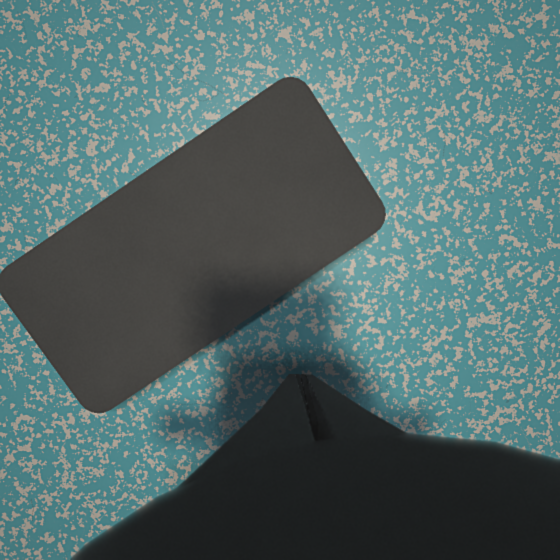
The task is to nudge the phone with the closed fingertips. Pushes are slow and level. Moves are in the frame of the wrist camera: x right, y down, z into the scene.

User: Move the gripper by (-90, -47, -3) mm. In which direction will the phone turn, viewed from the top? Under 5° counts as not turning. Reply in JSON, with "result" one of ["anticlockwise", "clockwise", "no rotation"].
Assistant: {"result": "clockwise"}

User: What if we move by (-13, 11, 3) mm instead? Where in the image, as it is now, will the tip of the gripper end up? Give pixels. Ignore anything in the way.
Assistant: (269, 414)

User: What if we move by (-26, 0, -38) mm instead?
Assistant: (208, 454)

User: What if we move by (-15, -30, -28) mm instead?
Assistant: (256, 328)
